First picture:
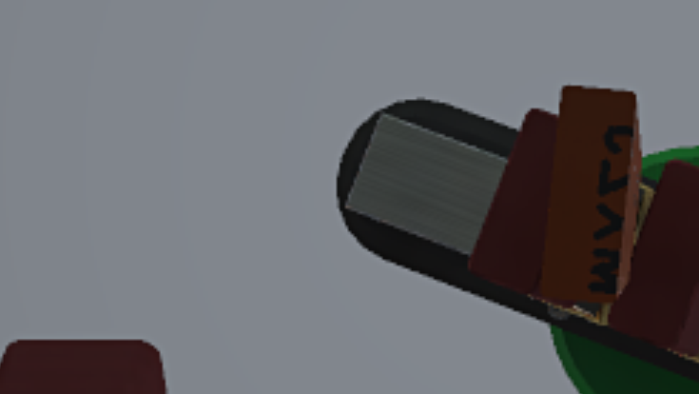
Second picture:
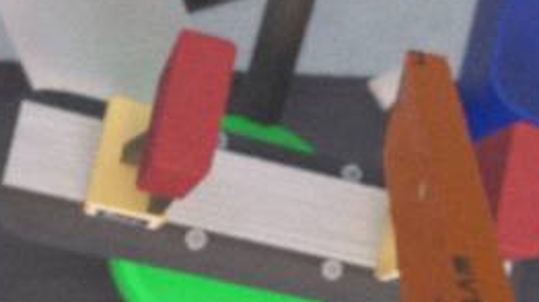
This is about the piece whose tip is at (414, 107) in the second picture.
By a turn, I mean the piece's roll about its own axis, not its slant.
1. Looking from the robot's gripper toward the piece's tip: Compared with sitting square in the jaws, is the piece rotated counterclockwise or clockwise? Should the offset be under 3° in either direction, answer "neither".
Clockwise

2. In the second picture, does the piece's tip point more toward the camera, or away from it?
Away
